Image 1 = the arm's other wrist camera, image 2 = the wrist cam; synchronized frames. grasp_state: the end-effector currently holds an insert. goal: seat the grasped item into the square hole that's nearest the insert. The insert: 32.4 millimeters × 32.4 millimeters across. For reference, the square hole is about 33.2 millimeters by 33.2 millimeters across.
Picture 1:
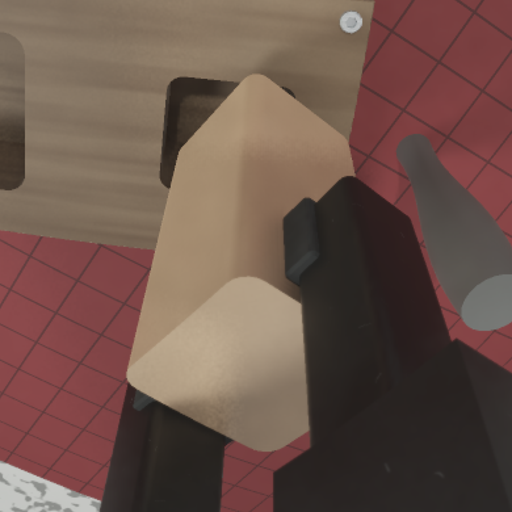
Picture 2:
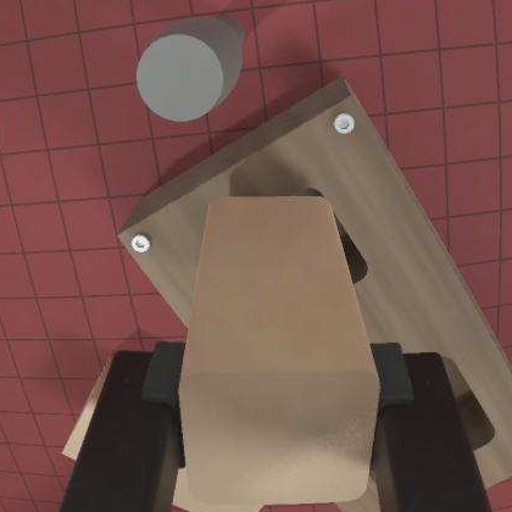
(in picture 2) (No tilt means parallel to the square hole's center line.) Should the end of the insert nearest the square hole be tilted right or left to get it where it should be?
right
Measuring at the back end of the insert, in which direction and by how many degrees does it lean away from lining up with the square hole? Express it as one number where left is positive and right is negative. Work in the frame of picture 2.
-4.0°
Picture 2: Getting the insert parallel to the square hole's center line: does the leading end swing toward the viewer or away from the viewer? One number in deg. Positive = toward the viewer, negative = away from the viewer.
-1.6
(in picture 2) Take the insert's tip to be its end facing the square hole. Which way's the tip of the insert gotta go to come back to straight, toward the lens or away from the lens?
Away
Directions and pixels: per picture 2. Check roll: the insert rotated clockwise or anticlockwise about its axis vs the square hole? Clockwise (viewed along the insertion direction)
Clockwise
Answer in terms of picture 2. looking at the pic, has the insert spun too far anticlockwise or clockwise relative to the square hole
clockwise
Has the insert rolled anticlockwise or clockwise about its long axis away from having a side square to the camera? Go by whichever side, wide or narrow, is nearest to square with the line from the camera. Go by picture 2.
Clockwise
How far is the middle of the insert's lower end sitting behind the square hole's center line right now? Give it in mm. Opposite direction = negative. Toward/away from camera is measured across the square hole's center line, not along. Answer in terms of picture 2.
-5.8
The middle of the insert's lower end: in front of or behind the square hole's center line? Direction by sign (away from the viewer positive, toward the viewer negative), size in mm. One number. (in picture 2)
-5.8
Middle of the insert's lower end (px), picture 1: (263, 152)
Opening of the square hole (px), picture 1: (226, 140)
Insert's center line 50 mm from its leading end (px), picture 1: (260, 283)
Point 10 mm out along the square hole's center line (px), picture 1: (226, 158)
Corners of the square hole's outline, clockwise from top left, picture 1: (167, 74), (298, 88), (280, 199), (158, 188)
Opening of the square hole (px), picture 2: (294, 257)
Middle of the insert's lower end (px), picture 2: (269, 252)
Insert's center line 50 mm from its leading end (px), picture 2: (275, 364)
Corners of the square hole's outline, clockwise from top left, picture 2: (214, 239), (314, 182), (373, 273), (276, 324)
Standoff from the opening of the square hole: 9.7 mm
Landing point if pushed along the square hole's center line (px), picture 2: (271, 237)
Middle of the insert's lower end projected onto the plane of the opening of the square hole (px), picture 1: (260, 135)
